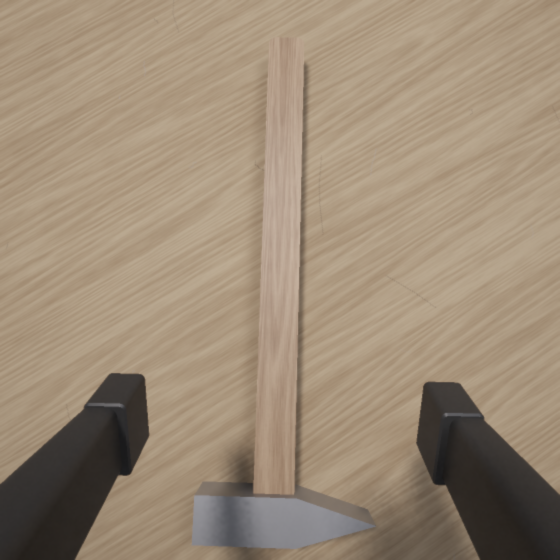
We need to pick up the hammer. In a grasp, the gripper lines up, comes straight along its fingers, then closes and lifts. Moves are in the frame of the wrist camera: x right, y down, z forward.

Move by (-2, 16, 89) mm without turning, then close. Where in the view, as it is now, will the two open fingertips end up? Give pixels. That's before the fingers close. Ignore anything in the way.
(198, 387) and (356, 392)

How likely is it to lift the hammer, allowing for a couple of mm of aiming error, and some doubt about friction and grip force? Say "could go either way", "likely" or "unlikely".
could go either way
